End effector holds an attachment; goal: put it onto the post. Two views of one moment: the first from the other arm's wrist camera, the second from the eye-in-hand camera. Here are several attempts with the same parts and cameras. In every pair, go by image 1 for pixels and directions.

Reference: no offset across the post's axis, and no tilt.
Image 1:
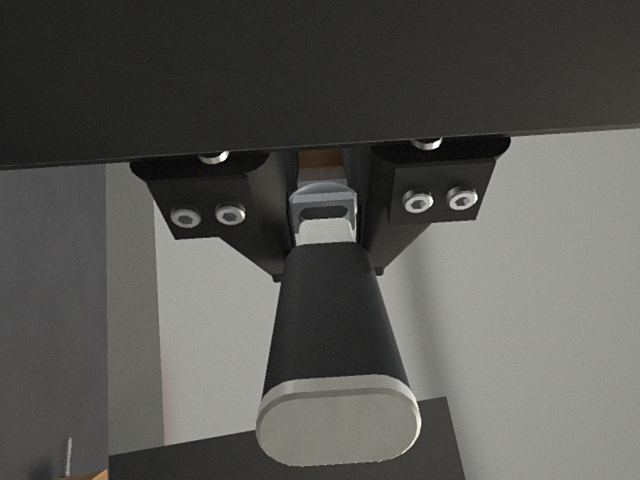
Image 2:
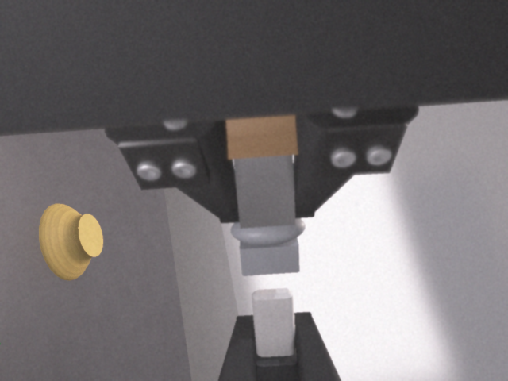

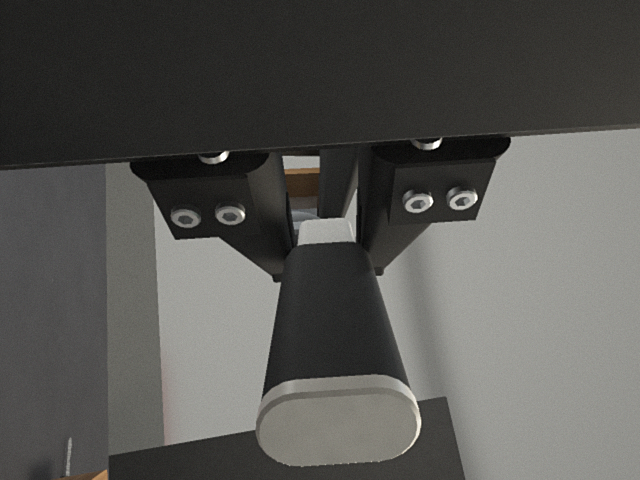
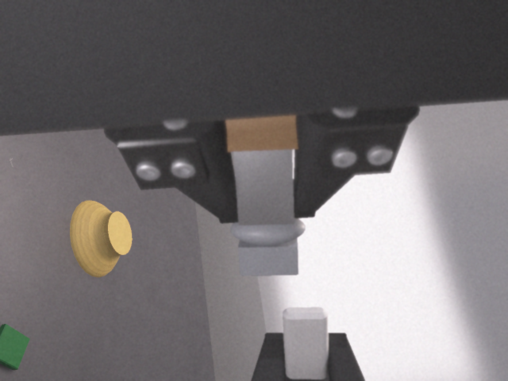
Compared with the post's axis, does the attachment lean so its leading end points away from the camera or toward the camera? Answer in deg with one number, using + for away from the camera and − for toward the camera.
-4
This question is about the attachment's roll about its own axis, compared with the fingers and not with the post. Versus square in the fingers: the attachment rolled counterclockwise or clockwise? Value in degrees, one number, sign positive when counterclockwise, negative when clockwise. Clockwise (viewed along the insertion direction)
-3
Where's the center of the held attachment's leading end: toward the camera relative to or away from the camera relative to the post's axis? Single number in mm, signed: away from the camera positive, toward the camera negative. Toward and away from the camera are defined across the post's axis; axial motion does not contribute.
10.8
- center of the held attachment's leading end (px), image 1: [290, 244]
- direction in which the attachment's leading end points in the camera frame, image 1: [0.00, 0.25, -0.97]

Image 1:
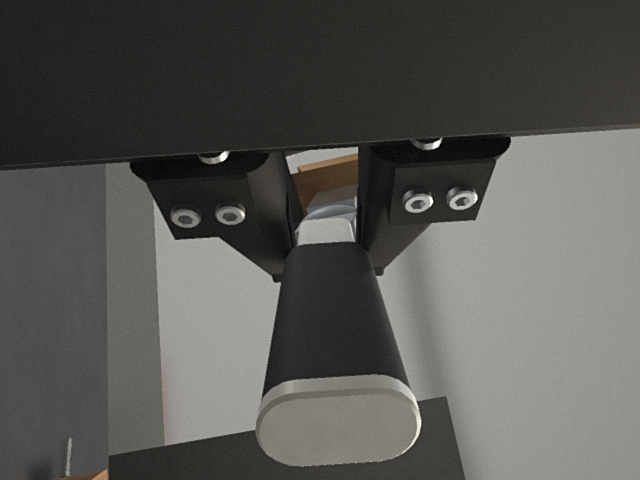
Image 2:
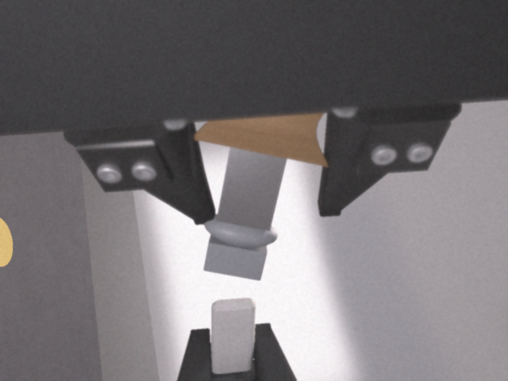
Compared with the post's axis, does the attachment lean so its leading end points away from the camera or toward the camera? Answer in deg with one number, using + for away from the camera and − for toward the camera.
-1
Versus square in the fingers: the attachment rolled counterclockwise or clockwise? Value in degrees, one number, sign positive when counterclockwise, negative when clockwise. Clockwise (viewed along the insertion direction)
1
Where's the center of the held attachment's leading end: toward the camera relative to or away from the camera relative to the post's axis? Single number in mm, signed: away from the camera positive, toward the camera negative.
8.0
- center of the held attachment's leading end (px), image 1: [327, 242]
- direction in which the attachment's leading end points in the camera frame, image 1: [-0.15, 0.31, -0.94]
